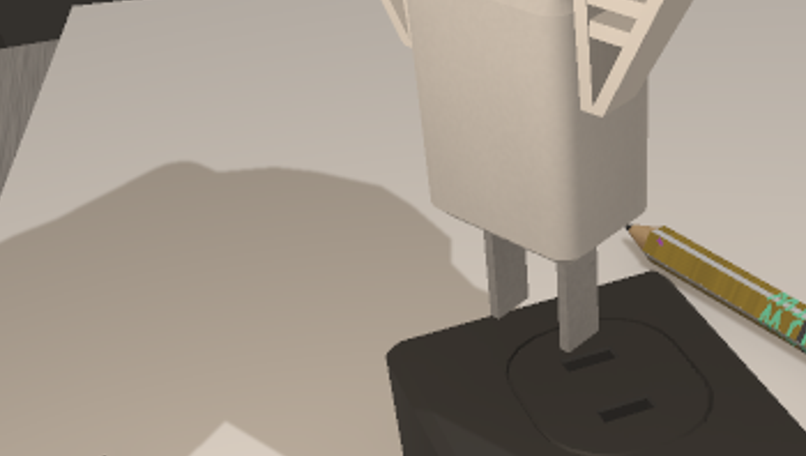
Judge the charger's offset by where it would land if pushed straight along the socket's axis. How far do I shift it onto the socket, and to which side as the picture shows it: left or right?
8.3 mm to the right
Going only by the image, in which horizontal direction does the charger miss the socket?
Leftward
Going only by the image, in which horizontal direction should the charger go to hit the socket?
Rightward
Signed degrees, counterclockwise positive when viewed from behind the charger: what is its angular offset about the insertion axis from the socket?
+27.1
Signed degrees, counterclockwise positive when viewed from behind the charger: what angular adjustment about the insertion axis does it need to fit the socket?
-27.1
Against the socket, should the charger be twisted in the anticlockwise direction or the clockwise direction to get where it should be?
clockwise
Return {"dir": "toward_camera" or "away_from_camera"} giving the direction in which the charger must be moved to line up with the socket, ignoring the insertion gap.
{"dir": "toward_camera"}
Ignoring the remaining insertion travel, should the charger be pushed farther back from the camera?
No.
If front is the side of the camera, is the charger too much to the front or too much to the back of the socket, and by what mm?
Too much to the back, 3.9 mm.
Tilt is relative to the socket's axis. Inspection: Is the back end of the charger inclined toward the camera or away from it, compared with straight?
The back end is inclined 1.9° toward the camera.
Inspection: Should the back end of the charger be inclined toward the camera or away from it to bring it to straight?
The back end should be inclined 1.9° away from the camera.
